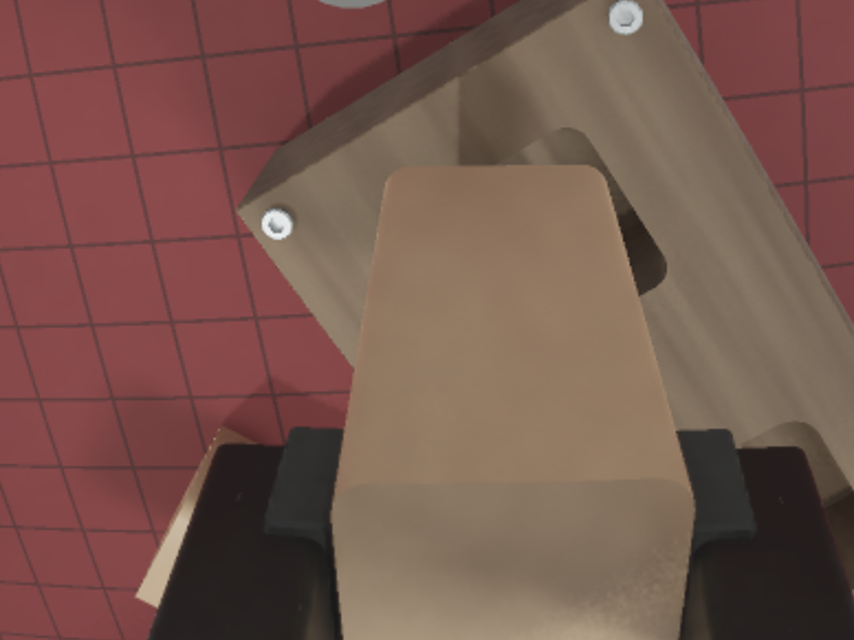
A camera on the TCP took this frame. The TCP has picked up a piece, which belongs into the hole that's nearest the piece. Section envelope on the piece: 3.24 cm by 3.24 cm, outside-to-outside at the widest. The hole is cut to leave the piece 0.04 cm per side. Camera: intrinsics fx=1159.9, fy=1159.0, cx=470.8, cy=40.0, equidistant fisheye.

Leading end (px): x=495, y=265
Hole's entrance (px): x=541, y=247
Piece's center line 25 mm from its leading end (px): x=500, y=353
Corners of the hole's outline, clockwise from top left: x=404, y=217, x=575, y=118, x=676, y=275, x=510, y=365
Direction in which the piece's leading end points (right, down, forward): [0.00, -0.28, 0.96]
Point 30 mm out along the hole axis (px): x=539, y=333
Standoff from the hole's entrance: 20.3 mm
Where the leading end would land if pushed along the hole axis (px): x=501, y=213
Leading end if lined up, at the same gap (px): x=540, y=303
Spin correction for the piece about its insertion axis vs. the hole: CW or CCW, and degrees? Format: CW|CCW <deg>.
CCW 32
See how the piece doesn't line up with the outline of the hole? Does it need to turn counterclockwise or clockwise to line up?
counterclockwise
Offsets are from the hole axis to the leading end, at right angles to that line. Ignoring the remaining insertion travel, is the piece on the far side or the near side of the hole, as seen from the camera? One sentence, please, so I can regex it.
It is on the near side.
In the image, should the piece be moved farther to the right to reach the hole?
Yes
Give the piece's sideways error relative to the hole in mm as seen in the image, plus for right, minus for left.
-7.0 mm
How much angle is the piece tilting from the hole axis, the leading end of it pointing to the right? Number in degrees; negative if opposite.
-4
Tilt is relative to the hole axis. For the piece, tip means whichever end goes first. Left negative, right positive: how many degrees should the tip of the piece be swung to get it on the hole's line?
4°
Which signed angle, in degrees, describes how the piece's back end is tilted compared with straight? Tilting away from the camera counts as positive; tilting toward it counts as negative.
+2°
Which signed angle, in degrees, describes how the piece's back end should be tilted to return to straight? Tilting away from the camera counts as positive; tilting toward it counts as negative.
-2°
